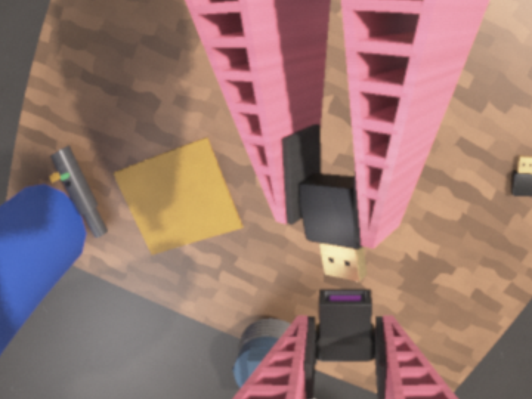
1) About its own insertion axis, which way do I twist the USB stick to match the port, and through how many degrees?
Counterclockwise, through 30.9 degrees.
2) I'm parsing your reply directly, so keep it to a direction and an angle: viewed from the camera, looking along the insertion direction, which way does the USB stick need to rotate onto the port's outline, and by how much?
counterclockwise 30.9°
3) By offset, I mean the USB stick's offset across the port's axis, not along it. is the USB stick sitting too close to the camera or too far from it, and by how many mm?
too close to the camera, 5.8 mm
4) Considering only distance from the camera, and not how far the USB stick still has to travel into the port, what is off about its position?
It is too close to the camera
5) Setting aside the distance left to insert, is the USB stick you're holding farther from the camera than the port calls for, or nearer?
Nearer
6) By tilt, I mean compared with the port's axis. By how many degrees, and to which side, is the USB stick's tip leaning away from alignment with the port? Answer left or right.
7.5 degrees, right
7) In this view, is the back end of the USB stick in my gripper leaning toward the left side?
Yes
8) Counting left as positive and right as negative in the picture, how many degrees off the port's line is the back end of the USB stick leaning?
7.5°
